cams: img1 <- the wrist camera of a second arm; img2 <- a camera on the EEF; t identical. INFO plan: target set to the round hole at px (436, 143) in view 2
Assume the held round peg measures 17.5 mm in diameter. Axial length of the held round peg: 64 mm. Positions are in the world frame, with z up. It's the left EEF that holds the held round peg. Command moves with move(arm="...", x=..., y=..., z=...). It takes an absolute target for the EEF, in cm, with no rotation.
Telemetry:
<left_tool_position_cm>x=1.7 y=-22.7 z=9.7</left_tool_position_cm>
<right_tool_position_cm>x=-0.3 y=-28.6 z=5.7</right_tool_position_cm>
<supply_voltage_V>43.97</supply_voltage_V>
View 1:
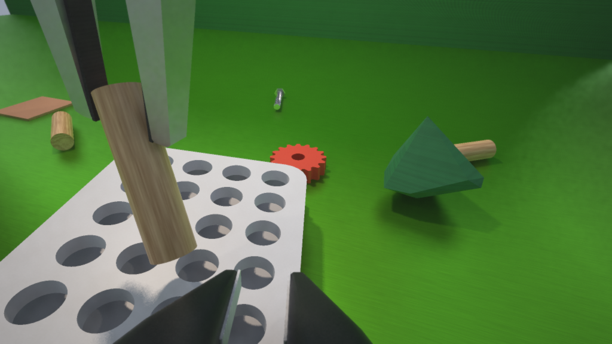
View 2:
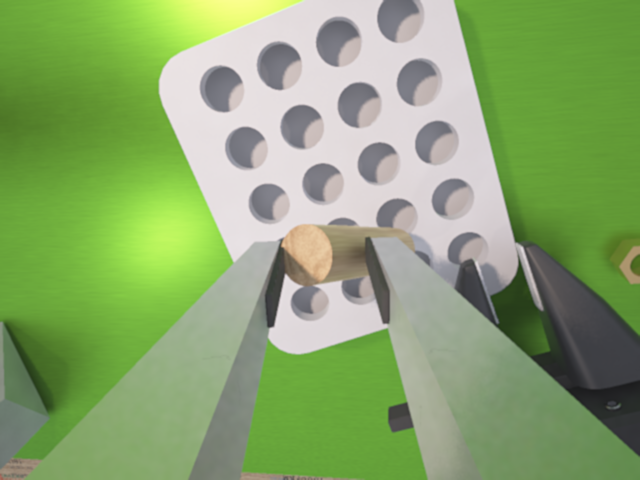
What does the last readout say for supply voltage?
43.97 V
